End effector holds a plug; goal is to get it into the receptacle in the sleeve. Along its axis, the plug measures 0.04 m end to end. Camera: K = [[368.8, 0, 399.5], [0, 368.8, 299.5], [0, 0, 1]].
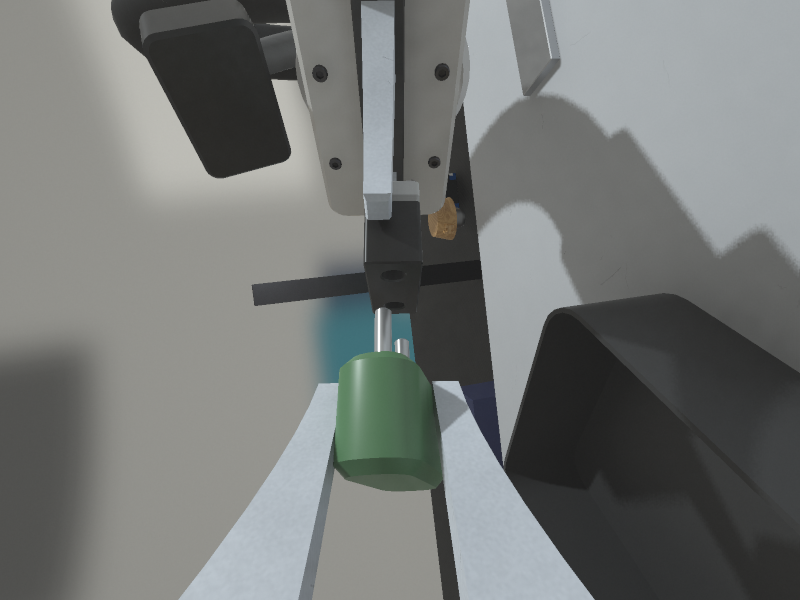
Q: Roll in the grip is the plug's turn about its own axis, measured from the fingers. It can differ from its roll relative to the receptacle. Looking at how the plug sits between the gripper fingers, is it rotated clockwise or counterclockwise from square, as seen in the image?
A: Counterclockwise

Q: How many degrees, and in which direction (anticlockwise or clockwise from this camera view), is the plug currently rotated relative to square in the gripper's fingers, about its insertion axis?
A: 15.1°, anticlockwise

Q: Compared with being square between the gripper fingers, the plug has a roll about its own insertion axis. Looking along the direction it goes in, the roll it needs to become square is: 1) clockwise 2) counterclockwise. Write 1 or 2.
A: 1

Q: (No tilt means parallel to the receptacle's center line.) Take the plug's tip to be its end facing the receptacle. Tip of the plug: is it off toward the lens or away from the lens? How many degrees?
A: Away from the lens, 9.6°

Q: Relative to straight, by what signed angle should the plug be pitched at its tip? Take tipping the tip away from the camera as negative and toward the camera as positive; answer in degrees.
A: +9.6°

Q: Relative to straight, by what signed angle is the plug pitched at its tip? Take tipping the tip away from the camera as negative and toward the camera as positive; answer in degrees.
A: -9.6°

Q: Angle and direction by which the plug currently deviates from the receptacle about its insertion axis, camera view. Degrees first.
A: 15.1° counterclockwise

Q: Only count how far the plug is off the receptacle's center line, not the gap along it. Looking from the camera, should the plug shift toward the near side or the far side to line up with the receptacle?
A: Near side

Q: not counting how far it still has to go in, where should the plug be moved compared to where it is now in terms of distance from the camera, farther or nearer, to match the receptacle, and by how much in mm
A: nearer, 12.7 mm
